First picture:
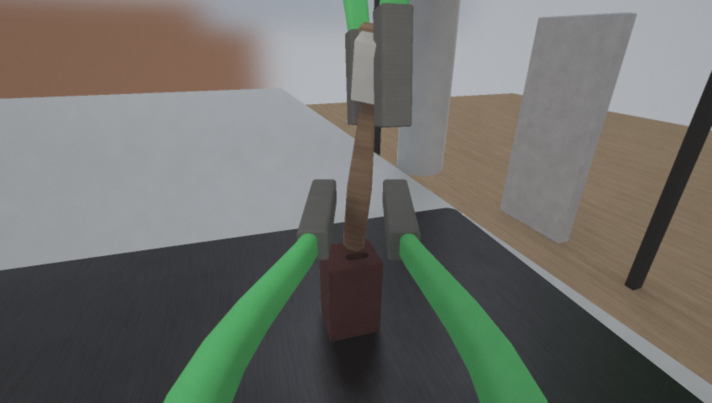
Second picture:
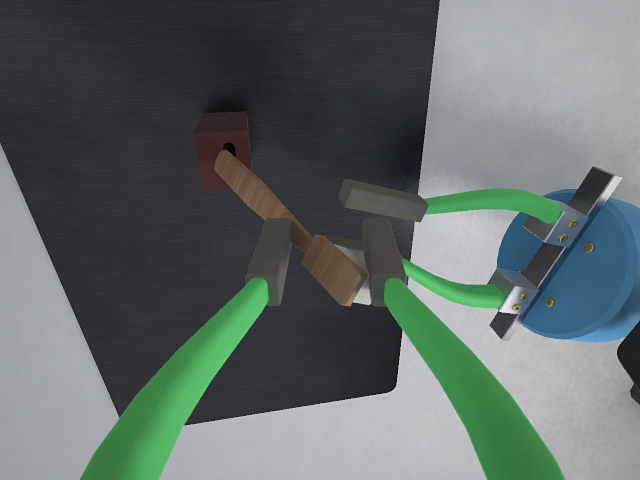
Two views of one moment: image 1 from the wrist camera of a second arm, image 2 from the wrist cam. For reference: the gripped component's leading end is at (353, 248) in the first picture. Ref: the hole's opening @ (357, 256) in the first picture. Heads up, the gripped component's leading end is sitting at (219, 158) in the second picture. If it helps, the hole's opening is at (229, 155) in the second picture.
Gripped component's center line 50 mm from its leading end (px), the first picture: (359, 186)
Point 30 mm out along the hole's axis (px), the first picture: (357, 209)
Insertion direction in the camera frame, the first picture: [-0.01, 0.91, 0.42]
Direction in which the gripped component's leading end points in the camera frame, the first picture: [-0.07, 0.70, 0.71]
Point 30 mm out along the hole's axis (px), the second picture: (227, 174)
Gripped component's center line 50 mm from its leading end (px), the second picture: (256, 194)
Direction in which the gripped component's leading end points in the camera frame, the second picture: [-0.51, -0.46, 0.73]
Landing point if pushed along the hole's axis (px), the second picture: (219, 157)
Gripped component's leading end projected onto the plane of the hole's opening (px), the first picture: (353, 251)
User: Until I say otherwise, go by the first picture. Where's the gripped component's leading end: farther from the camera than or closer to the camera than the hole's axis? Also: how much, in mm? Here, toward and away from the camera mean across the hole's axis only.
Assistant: Farther, 5 mm
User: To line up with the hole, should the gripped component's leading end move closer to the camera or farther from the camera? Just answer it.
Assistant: Closer
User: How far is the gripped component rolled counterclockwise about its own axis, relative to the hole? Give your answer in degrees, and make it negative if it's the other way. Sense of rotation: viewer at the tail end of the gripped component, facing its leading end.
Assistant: -31
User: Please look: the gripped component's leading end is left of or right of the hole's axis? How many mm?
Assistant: Left, 2 mm
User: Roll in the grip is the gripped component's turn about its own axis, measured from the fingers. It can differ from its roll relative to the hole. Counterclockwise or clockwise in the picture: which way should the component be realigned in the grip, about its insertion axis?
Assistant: counterclockwise
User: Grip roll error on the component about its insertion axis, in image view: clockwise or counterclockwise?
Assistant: clockwise
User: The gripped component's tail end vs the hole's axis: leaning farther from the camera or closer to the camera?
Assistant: Closer
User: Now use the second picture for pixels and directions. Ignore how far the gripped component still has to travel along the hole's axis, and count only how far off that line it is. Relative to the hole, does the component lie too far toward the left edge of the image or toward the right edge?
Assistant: It lies too far toward the left edge.
